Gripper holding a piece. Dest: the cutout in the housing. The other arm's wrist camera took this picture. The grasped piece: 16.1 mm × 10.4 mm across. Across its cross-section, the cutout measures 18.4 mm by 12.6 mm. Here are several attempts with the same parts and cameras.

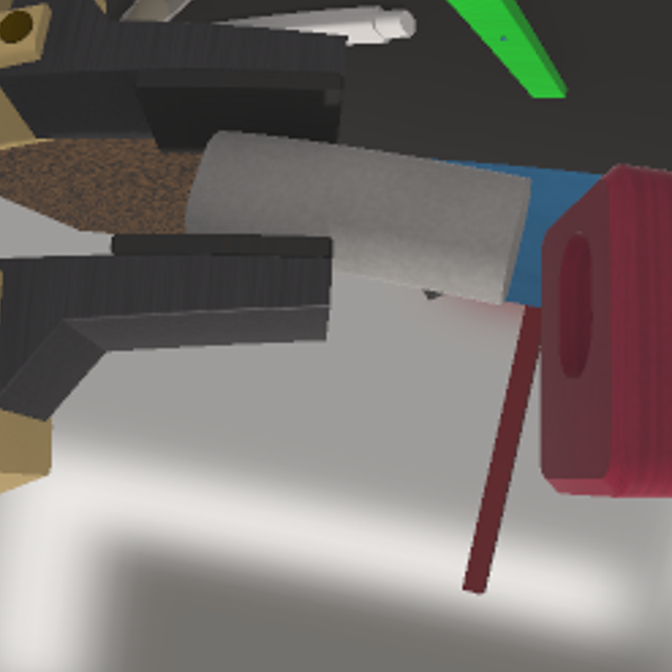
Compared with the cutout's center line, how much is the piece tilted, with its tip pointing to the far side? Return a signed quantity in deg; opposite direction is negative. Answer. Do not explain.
-19

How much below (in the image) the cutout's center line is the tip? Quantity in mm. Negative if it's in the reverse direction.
-7.3

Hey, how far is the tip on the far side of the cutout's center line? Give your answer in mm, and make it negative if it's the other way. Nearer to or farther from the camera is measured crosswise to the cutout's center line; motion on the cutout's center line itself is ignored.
2.0

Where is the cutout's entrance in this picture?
[574, 306]

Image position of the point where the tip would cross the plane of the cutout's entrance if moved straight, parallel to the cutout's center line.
[573, 246]

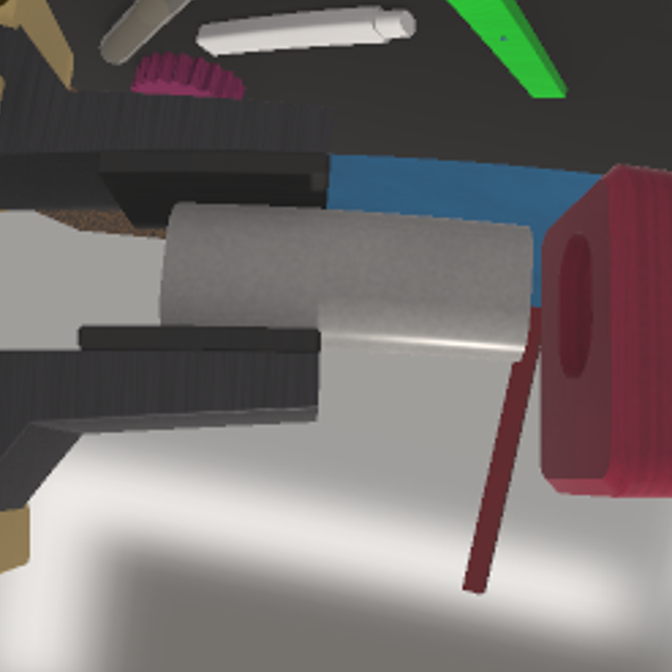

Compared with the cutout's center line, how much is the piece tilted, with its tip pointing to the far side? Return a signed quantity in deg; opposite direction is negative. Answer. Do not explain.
-4

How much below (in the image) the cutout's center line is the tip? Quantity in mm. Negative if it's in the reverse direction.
-1.0

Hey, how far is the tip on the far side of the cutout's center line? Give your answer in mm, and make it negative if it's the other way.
-1.5

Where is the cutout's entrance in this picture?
[574, 306]

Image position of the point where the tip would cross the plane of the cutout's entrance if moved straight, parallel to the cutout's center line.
[578, 298]

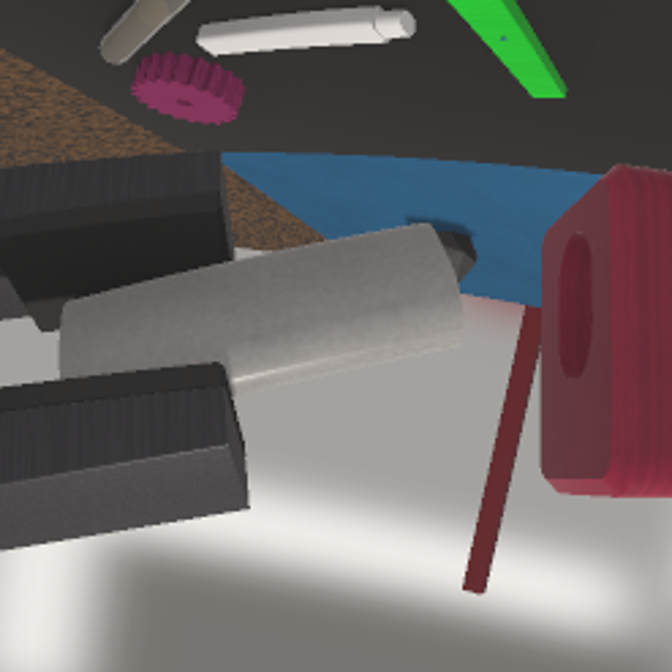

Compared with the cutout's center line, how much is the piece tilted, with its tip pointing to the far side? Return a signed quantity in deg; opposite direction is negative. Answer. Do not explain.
4

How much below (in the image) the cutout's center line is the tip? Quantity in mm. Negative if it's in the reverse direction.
-1.6

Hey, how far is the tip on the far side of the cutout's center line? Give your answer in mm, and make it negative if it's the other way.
-5.8

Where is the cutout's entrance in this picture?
[574, 306]

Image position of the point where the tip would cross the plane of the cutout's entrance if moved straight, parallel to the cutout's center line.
[591, 293]

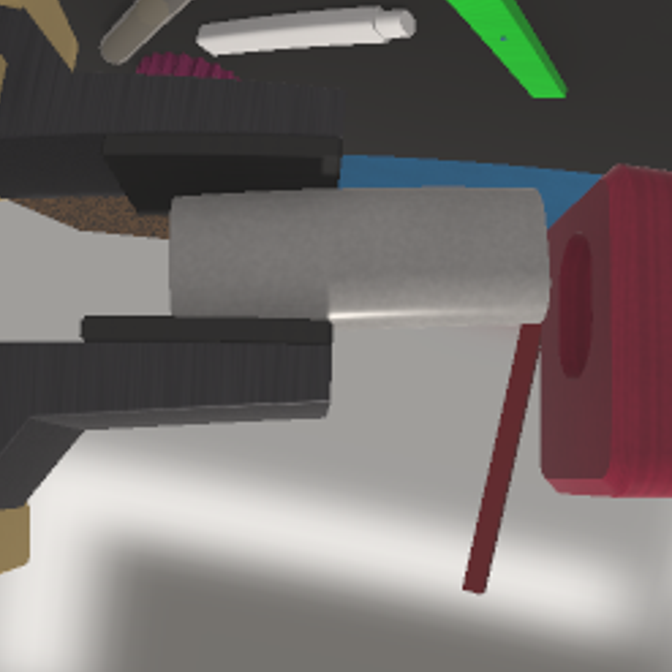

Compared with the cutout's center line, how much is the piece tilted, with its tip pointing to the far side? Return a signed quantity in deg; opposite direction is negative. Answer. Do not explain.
1

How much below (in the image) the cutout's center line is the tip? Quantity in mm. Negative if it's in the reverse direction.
-5.6

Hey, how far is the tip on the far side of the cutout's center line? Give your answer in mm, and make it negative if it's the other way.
-2.0

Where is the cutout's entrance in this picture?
[574, 306]

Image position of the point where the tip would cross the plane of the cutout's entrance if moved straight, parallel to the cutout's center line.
[583, 260]

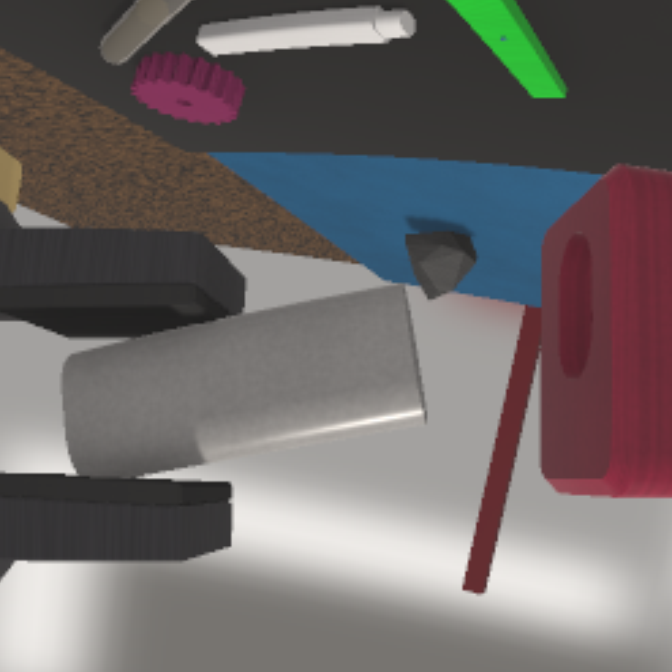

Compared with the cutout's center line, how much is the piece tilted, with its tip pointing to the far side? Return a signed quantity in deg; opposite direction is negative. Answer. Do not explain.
-10

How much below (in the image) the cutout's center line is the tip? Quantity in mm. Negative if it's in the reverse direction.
6.5

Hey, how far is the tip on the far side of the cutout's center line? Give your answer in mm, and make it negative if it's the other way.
-4.3

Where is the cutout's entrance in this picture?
[574, 306]

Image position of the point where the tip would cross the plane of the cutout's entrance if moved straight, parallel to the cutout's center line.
[582, 361]

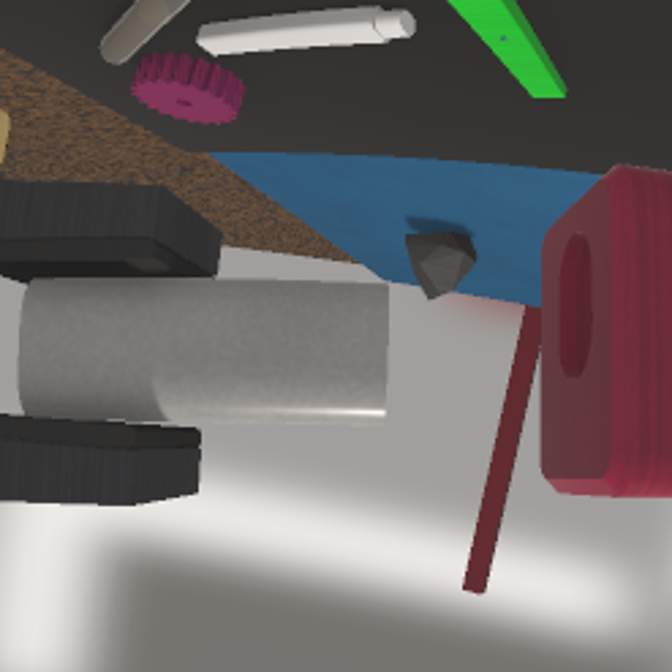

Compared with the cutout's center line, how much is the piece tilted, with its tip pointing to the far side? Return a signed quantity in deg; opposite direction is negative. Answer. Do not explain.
0

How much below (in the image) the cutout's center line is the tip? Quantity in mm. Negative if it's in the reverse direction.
6.8

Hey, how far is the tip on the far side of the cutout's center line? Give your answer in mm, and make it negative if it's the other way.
-2.2

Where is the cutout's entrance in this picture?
[574, 306]

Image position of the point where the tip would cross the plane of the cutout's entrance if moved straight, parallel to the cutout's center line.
[577, 363]

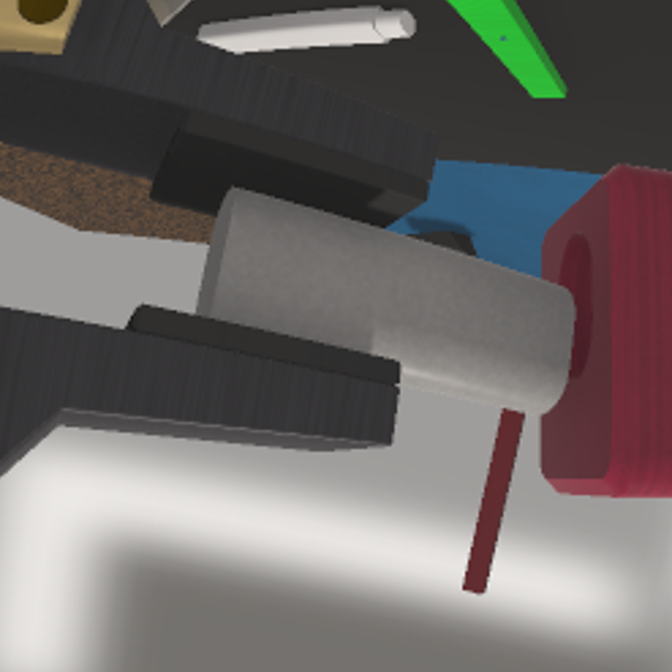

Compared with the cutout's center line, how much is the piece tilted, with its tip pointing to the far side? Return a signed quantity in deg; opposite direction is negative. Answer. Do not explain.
17

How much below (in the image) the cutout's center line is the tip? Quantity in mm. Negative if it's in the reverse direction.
5.5

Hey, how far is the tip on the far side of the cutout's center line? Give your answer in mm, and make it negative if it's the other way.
0.2

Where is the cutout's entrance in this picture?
[574, 306]

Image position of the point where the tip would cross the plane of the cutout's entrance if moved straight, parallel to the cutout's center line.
[571, 351]

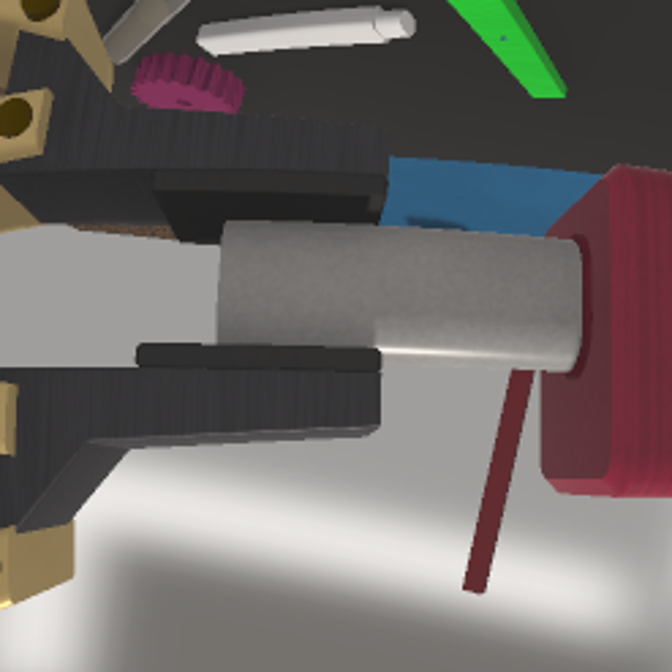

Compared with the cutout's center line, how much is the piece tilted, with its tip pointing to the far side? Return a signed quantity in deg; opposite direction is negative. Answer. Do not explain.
0

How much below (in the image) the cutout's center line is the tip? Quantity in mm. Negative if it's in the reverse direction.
0.0

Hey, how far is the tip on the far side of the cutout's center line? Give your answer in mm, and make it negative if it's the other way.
0.0

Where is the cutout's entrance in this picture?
[574, 306]

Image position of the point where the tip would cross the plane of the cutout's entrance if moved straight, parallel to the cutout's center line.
[574, 306]
